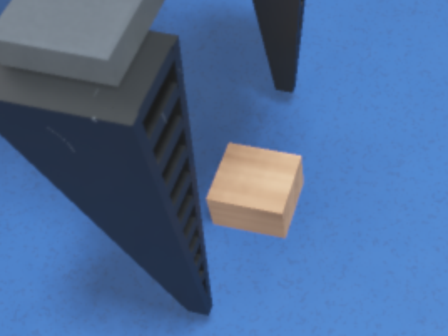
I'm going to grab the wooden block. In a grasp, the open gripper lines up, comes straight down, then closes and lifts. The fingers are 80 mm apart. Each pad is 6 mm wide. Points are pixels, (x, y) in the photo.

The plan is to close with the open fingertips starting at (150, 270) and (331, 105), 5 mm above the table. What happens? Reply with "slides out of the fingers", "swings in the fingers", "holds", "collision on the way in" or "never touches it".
holds
